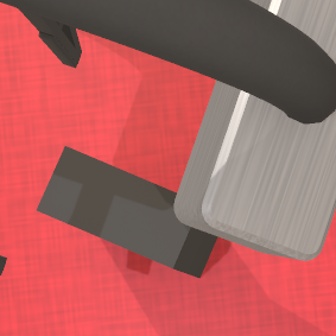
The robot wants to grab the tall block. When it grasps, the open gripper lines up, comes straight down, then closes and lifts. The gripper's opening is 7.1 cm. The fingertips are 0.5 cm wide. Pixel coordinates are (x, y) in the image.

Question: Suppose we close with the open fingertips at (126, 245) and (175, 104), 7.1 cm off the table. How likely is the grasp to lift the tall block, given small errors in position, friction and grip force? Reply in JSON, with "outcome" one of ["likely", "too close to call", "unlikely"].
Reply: {"outcome": "too close to call"}
